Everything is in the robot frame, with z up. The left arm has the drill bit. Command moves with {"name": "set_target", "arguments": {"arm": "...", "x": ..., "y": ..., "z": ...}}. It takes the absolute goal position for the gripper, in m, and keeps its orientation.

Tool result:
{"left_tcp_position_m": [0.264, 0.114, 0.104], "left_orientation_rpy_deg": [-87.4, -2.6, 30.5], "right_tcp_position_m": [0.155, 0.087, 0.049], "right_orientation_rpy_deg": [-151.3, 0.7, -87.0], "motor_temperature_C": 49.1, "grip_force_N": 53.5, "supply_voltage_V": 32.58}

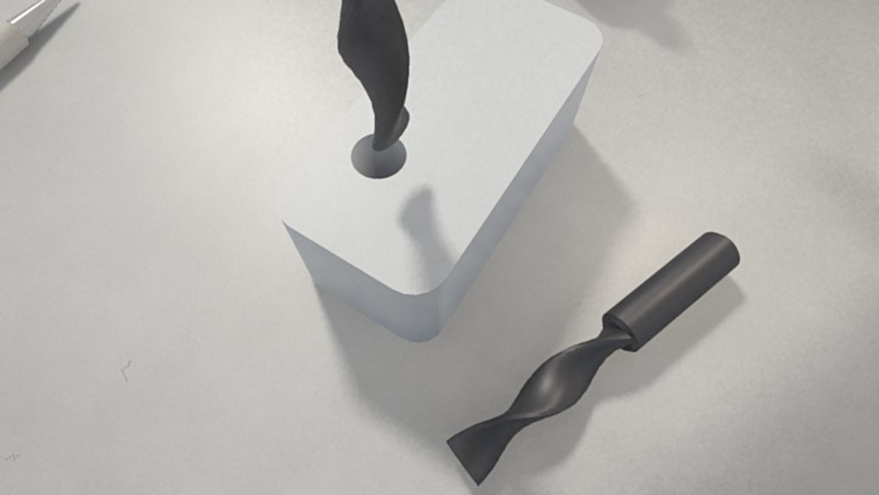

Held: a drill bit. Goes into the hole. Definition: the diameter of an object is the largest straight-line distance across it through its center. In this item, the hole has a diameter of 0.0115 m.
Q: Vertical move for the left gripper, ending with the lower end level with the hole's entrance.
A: {"name": "set_target", "arguments": {"arm": "left", "x": 0.264, "y": 0.114, "z": 0.093}}
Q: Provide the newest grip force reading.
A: 53.5 N
